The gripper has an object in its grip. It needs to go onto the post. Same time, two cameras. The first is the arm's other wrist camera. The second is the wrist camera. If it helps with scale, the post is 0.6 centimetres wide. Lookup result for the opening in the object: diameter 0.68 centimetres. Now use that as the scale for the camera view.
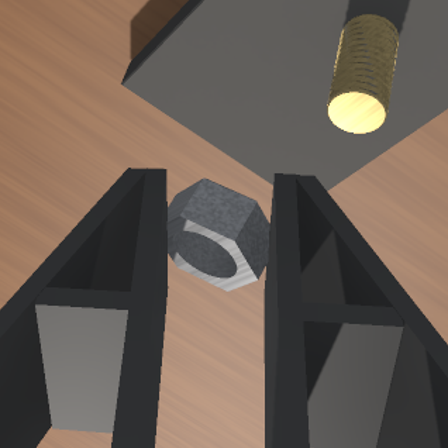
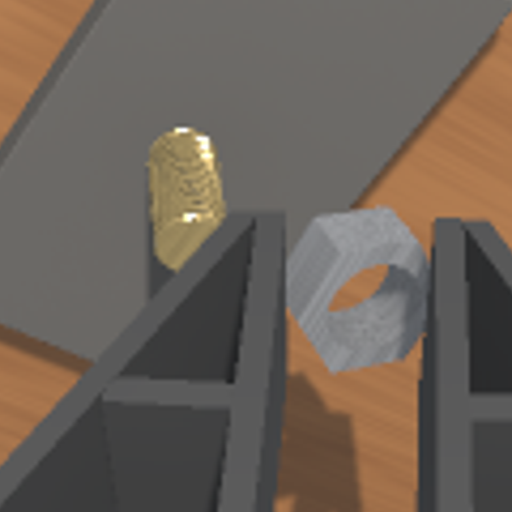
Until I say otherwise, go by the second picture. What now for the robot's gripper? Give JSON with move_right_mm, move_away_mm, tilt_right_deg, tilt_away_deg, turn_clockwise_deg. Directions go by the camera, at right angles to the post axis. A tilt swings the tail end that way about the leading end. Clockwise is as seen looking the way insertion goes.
{"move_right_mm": -10.9, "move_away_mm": 4.5, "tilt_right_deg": -15, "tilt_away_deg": 5, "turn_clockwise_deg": 0}
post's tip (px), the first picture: [356, 113]
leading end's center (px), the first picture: [228, 215]
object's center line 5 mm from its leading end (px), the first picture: [204, 254]
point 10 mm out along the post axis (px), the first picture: [343, 186]
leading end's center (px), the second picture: [345, 269]
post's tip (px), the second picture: [191, 246]
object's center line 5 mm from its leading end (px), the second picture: [373, 307]
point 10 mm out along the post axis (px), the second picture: [200, 332]
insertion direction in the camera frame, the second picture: [-0.05, -0.58, 0.81]
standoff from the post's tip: 11.0 mm
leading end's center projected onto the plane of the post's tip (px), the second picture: [323, 177]
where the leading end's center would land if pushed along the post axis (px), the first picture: [249, 137]
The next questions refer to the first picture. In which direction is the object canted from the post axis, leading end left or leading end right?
right
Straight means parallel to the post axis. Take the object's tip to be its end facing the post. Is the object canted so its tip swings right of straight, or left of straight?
Right
